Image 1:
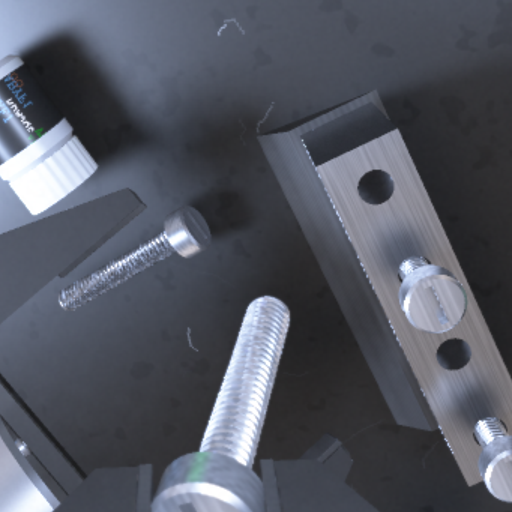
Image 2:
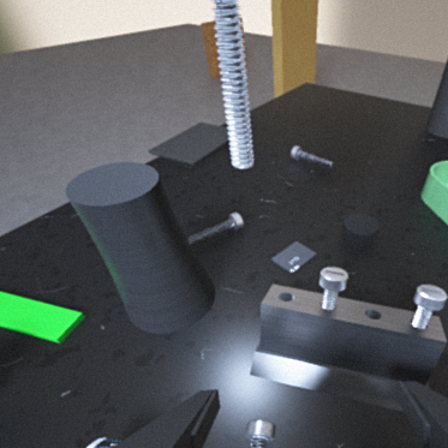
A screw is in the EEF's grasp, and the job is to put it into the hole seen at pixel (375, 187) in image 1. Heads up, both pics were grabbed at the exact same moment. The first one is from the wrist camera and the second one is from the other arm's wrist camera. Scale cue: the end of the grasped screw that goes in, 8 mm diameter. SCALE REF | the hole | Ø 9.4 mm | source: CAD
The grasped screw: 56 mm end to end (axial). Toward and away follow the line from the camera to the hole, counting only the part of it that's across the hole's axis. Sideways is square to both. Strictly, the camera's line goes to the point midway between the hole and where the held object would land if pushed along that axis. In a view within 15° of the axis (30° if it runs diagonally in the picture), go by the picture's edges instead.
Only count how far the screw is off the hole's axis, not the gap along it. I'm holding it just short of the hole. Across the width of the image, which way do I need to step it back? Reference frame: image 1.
To the right.
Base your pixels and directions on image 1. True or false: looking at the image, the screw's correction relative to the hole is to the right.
True
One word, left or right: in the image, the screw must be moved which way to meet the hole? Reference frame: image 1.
right
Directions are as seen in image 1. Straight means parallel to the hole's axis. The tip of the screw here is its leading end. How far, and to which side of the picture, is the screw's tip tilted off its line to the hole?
15° to the right
